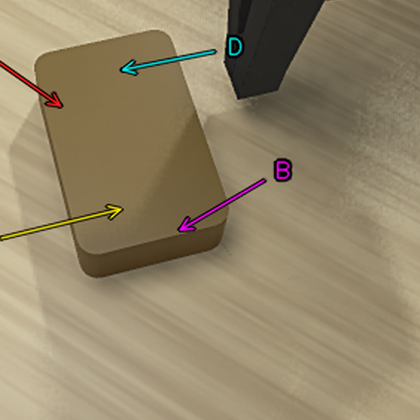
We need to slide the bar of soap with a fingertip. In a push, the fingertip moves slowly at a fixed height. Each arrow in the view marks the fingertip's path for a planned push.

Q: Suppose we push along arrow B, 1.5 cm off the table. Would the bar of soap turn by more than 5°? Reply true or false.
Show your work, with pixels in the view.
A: The push goes from [264, 180] to [180, 229].
In the view, it goes mostly left.
The center of mass is at [127, 149].
The push's line passes below the center of mass.
Pushing left, below the center of mass, turns it clockwise.
Answer: true
